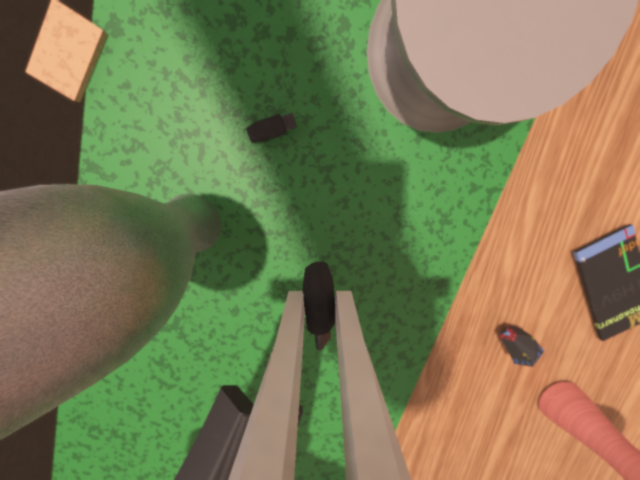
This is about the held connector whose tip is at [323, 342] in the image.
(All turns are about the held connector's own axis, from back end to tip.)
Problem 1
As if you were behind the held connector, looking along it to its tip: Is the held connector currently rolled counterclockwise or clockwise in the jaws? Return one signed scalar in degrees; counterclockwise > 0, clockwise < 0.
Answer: -28
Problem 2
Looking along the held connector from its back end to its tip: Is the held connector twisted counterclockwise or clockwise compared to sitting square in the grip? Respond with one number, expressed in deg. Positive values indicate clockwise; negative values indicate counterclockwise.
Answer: 28
